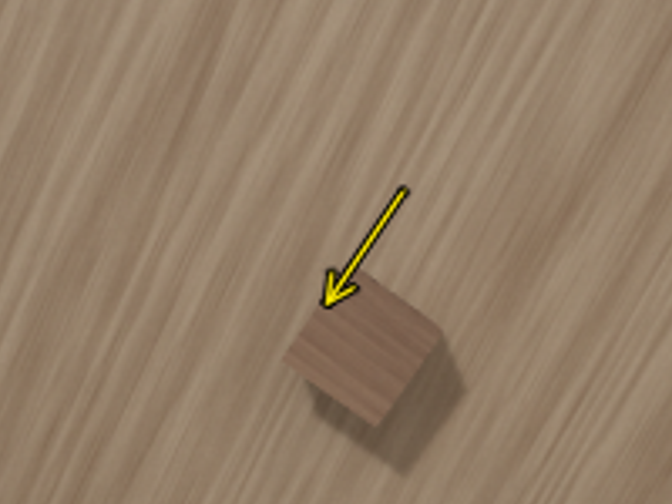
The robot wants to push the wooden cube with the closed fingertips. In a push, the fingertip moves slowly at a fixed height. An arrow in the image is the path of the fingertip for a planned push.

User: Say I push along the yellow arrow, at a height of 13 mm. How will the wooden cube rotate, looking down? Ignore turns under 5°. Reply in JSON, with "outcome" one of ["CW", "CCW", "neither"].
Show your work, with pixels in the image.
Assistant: The push goes from [403, 191] to [327, 302].
In the image, it goes mostly down.
The center of mass is at [365, 343].
The push's line passes left of the center of mass.
Pushing down, left of the center of mass, turns it counterclockwise.
Answer: {"outcome": "CCW"}
